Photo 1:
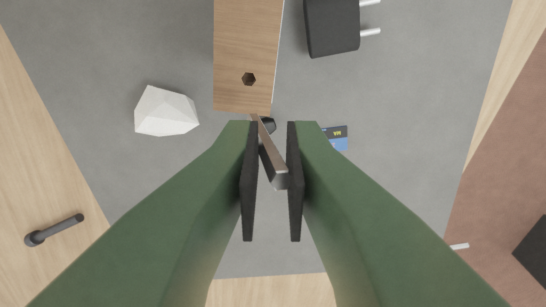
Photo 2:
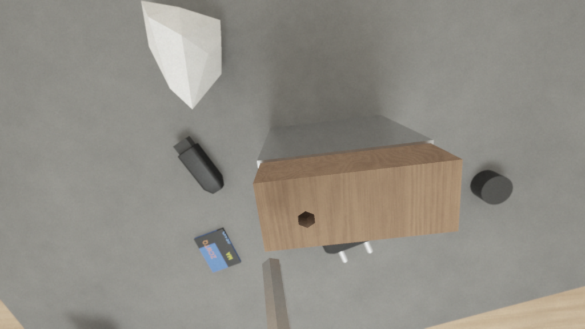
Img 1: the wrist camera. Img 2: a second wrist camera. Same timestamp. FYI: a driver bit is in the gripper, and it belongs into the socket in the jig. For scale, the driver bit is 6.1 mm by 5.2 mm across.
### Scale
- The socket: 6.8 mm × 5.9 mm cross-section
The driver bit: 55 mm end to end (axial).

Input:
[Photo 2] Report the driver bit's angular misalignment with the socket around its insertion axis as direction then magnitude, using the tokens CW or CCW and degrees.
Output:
CCW 6
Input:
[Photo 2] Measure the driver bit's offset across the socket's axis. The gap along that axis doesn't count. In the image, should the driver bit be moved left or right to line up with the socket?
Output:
Right
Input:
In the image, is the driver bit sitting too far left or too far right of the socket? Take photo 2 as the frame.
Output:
Left
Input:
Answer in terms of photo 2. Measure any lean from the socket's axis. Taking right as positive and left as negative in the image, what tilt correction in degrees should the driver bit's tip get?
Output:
9°
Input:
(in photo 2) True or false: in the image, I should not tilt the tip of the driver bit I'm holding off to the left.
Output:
True
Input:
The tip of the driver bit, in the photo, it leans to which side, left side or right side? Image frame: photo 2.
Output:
left
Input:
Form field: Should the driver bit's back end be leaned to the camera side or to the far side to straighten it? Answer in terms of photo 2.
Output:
The back end should be leaned 9° to the camera side.
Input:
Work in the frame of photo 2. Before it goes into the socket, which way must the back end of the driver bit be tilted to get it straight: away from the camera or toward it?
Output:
The back end must be tilted 9° toward the camera.
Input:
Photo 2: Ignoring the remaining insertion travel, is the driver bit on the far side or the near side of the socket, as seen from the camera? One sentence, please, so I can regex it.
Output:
It is on the far side.
